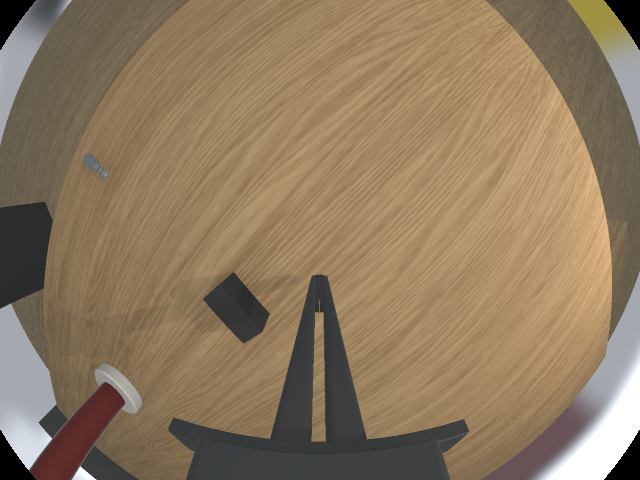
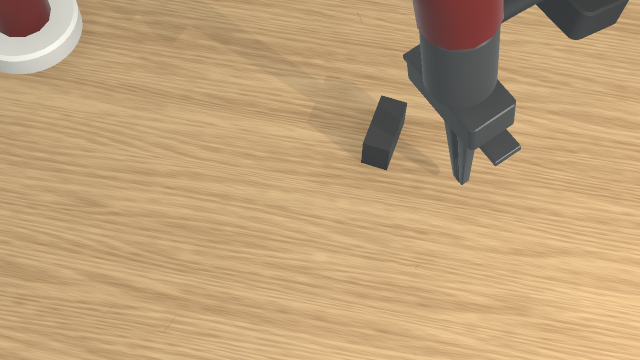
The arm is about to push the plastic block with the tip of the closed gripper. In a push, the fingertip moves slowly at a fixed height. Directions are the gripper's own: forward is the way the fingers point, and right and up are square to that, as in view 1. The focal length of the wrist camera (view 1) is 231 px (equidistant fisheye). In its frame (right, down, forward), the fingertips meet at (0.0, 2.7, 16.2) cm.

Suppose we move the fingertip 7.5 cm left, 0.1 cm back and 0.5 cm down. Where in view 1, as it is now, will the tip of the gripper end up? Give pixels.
(220, 282)

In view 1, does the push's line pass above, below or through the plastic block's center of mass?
Above it

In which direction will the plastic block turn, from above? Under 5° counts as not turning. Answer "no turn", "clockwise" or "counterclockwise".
counterclockwise

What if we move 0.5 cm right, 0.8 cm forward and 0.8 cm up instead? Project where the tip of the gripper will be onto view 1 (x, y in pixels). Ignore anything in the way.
(325, 263)
